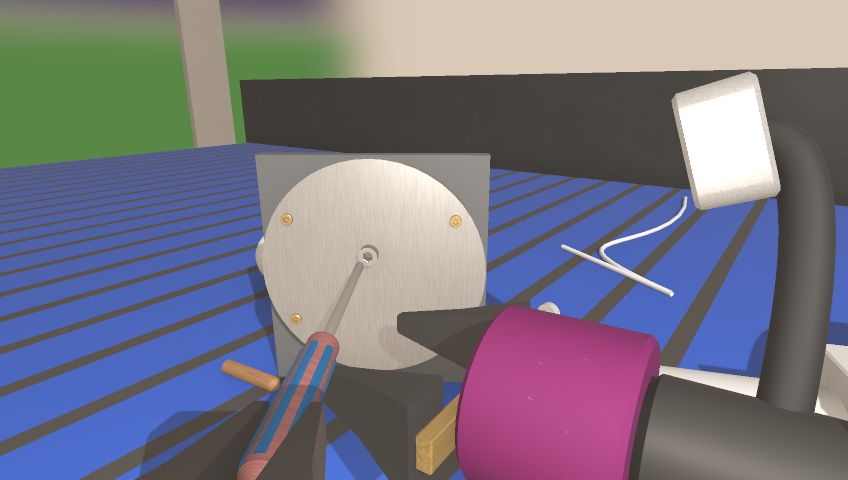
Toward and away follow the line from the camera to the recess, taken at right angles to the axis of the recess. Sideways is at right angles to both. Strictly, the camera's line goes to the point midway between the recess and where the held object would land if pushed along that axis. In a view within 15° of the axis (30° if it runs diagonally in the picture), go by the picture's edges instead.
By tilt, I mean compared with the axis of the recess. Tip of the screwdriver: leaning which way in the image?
Left
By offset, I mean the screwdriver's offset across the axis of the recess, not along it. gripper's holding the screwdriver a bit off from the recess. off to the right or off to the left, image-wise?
to the left
